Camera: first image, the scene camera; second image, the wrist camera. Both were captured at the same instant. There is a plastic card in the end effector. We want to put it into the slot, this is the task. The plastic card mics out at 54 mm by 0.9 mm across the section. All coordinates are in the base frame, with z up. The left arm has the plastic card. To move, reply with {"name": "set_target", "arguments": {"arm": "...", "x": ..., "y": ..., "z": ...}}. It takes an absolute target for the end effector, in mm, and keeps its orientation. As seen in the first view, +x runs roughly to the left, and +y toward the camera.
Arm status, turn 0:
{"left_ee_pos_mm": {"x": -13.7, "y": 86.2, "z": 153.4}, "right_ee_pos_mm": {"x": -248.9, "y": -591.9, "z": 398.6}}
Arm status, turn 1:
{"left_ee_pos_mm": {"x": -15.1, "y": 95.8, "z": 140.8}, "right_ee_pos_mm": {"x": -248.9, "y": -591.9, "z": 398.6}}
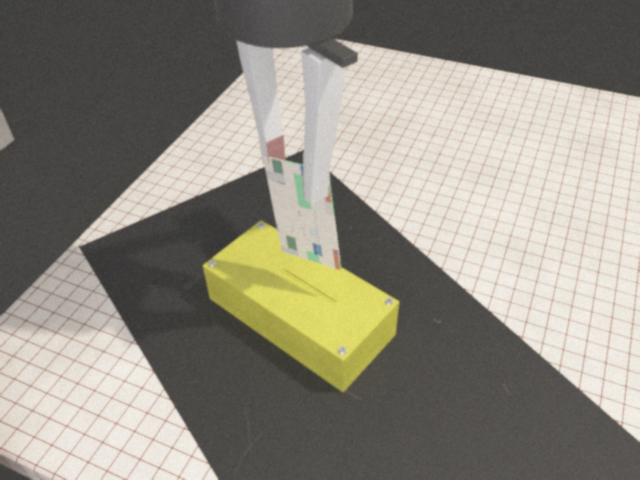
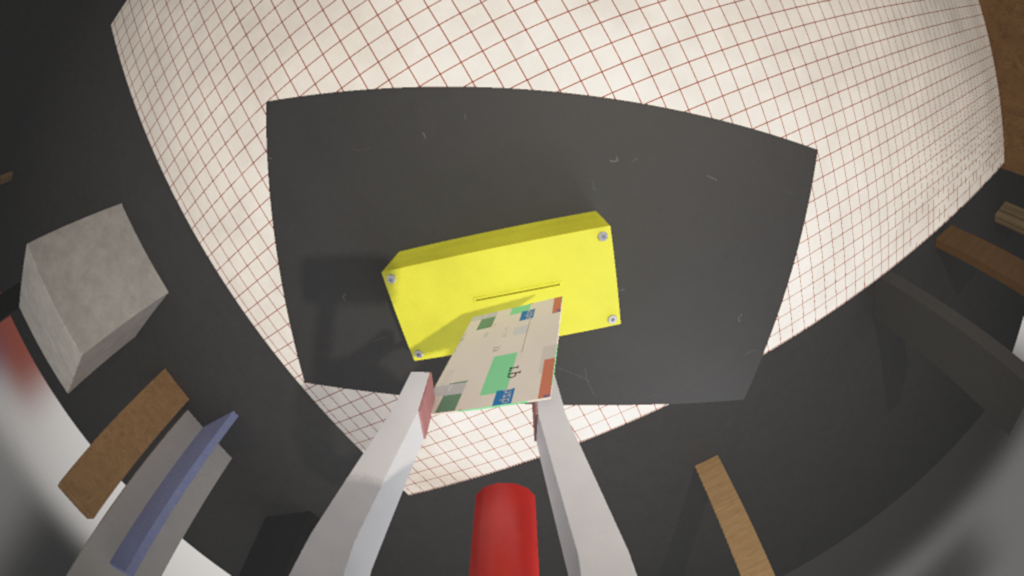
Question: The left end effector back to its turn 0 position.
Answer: {"name": "set_target", "arguments": {"arm": "left", "x": -13.7, "y": 86.2, "z": 153.4}}

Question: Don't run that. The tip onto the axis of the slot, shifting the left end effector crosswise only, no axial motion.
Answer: {"name": "set_target", "arguments": {"arm": "left", "x": -13.8, "y": 98.2, "z": 140.8}}
